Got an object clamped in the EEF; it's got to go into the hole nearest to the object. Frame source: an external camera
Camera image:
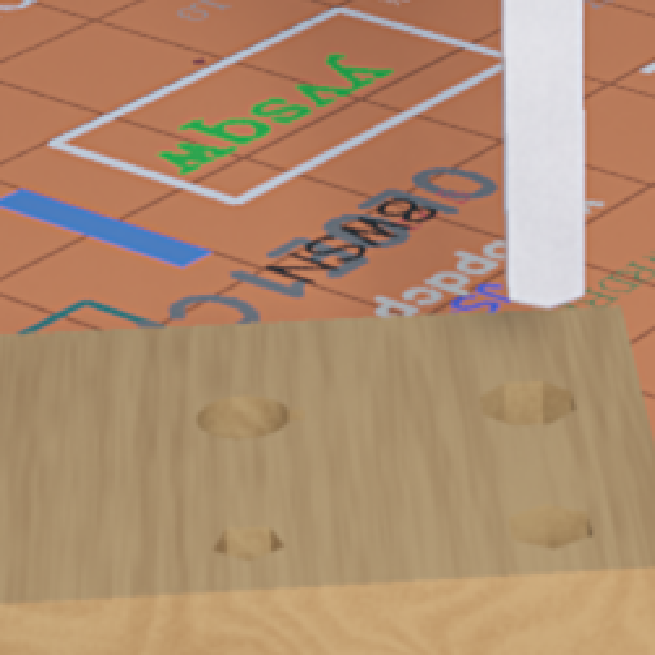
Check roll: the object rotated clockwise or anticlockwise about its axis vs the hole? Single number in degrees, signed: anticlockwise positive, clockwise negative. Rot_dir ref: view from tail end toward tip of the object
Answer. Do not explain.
1
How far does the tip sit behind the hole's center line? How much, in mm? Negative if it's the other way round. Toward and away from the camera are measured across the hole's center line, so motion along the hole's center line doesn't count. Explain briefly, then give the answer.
Tip at (544, 292), hole at (550, 526)
Gap along the axis ≈ 33.1 mm
Pushed straight in, it lands at (547, 508)
Its miss has a component of 18.0 px away from the viewer
Scale that way ≈ 3.56 px/mm
Offset = 18.0 / 3.56 = 5.1 mm
So: 5.1
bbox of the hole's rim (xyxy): [508, 505, 591, 547]
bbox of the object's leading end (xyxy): [512, 278, 576, 307]
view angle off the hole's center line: 61°
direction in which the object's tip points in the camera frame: [-0.02, 0.88, 0.48]
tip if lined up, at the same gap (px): (547, 309)
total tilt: 0°
